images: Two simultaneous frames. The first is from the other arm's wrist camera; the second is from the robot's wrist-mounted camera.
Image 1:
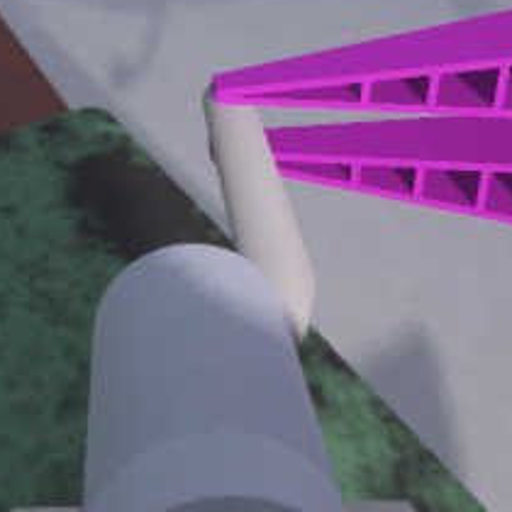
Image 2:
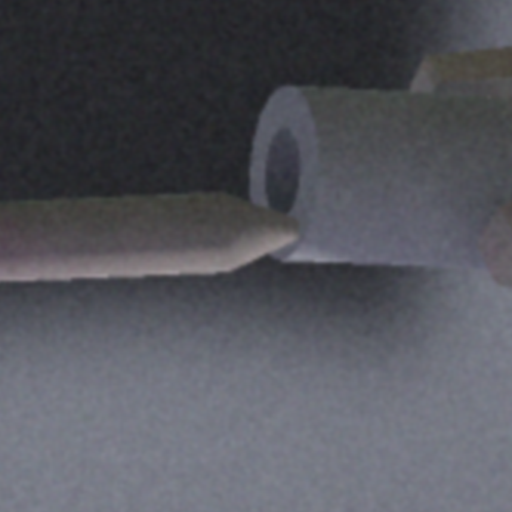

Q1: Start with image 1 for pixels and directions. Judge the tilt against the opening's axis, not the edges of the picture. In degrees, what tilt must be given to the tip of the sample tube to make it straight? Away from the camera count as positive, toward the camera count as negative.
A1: -9°
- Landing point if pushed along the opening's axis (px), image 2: [317, 229]
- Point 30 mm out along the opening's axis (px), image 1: [173, 198]
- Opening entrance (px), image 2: [281, 172]
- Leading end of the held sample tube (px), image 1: [295, 339]
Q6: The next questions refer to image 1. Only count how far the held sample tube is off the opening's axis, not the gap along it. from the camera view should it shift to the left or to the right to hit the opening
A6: to the left
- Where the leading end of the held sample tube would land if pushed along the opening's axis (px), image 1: [300, 354]
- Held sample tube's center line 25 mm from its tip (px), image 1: [256, 203]
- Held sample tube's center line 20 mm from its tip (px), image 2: [130, 235]
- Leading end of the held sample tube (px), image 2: [297, 228]
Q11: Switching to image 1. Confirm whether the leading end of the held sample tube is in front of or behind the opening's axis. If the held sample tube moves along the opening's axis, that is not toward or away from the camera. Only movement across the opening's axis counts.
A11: Behind
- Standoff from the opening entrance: 3 mm
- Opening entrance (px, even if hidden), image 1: [189, 332]
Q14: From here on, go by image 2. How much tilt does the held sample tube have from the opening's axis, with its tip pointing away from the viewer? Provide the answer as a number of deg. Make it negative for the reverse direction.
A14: -7
